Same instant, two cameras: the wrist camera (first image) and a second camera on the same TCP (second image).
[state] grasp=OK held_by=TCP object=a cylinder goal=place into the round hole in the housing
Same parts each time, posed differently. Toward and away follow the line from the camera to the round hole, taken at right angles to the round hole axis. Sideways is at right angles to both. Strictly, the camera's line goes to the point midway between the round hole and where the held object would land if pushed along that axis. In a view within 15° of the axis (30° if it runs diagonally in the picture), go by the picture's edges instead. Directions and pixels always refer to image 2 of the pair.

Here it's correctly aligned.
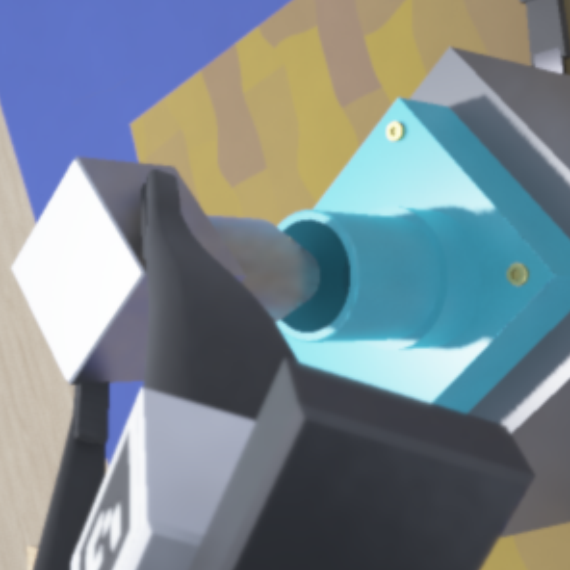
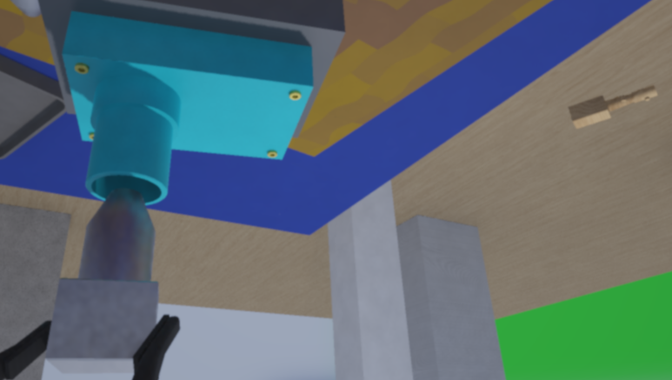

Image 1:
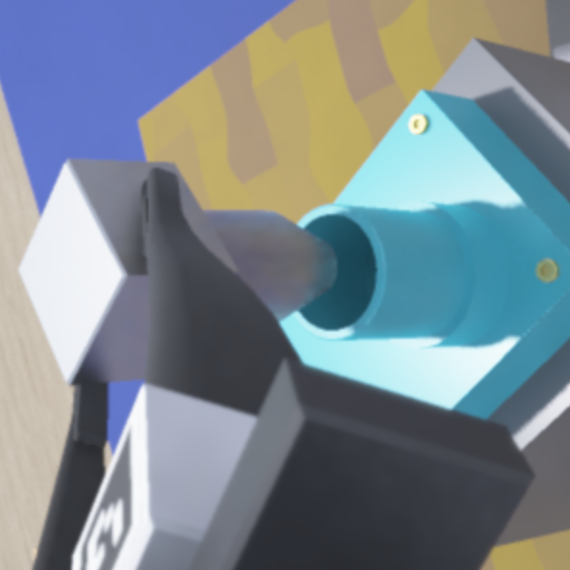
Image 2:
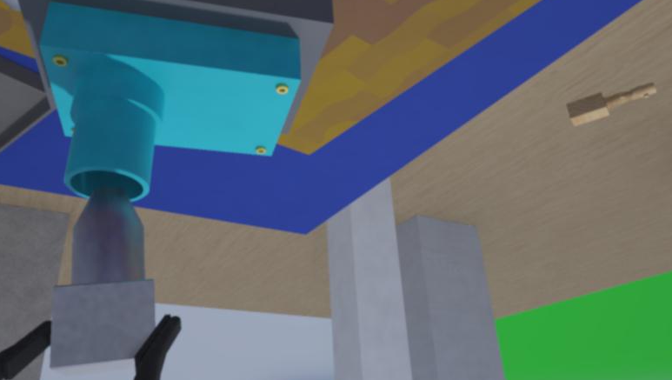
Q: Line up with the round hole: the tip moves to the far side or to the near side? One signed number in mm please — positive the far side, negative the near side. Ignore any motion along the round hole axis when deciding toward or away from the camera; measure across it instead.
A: -2.1

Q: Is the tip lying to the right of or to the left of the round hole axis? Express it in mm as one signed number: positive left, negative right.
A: -0.9

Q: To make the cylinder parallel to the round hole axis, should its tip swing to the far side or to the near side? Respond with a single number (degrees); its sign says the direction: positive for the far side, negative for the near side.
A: 2.3
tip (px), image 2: (109, 191)
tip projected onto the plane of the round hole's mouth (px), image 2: (109, 189)
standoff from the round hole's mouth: 0.8 mm

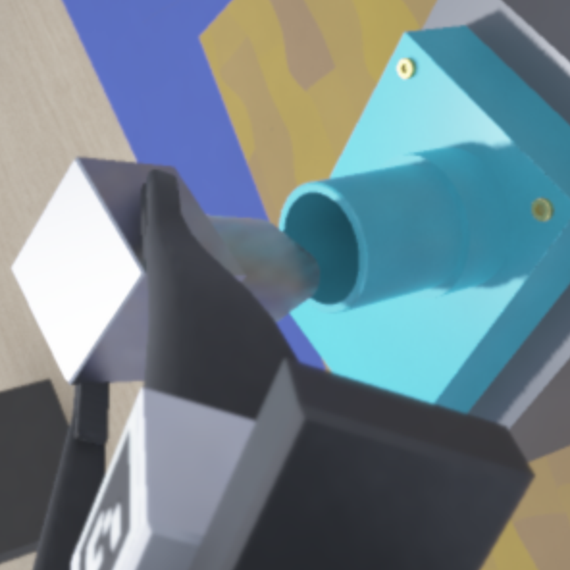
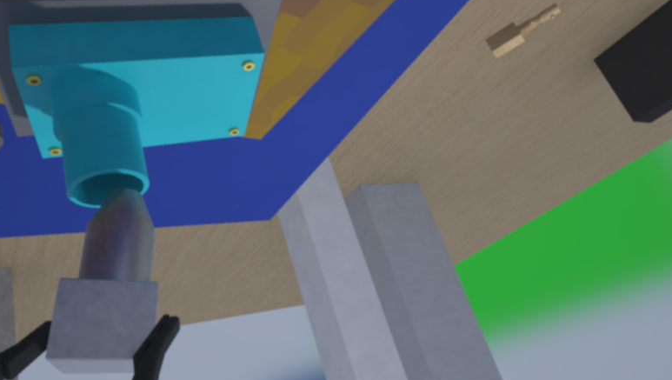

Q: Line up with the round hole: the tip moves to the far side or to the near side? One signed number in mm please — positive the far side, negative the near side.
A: 1.6

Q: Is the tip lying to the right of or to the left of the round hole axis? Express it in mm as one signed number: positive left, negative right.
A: -5.1
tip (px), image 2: (126, 194)
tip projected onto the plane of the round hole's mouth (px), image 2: (124, 185)
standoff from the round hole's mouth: 3.5 mm

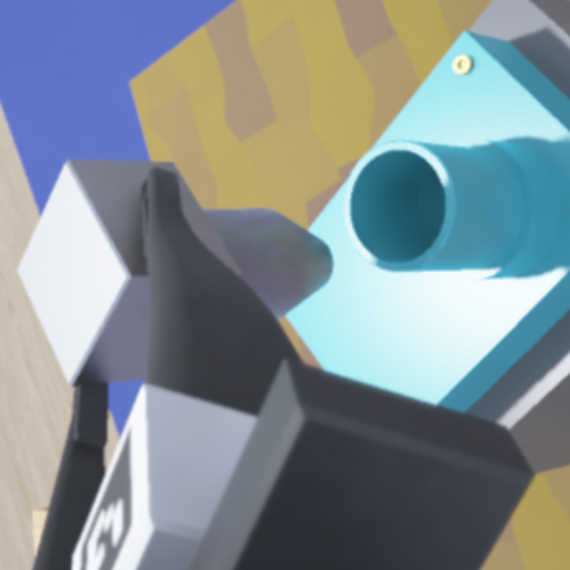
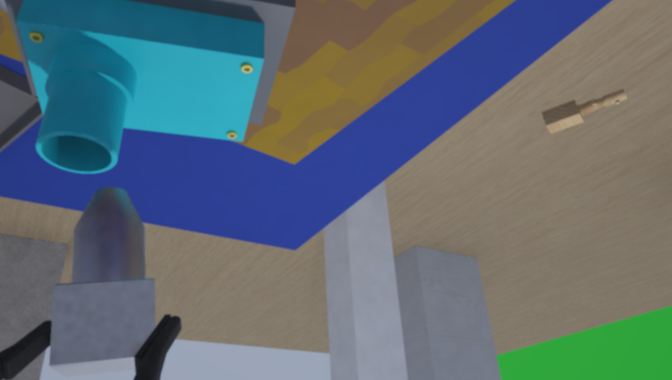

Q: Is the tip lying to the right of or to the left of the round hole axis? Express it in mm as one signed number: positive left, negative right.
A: -12.7

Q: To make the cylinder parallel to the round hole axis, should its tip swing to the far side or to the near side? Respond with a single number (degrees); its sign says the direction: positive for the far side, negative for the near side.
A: 3.9
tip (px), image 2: (111, 193)
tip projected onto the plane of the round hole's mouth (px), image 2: (117, 154)
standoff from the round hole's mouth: 15.0 mm

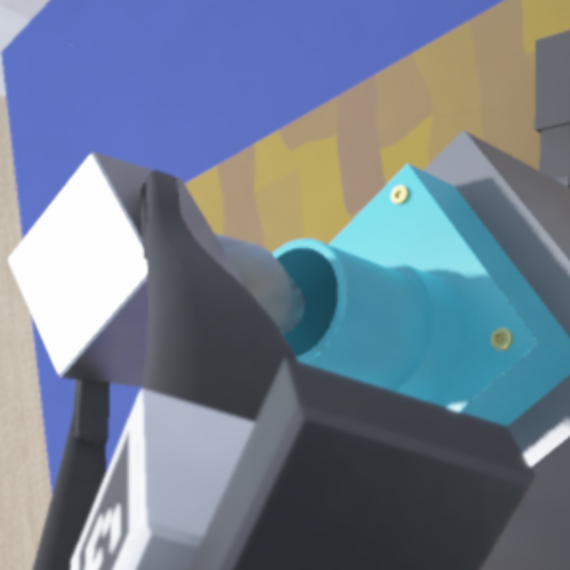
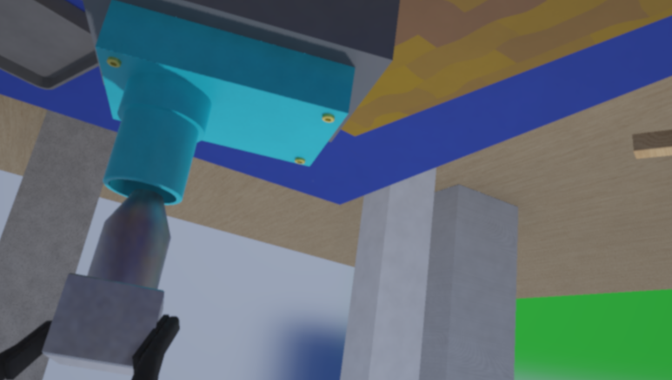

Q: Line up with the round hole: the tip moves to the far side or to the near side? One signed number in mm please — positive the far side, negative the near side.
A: 0.0

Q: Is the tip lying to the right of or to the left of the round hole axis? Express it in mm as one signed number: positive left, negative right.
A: -2.0

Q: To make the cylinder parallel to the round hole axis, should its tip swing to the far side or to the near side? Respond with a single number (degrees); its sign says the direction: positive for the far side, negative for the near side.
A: -6.5
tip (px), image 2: (148, 195)
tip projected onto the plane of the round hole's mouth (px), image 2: (148, 193)
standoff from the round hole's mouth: 0.7 mm
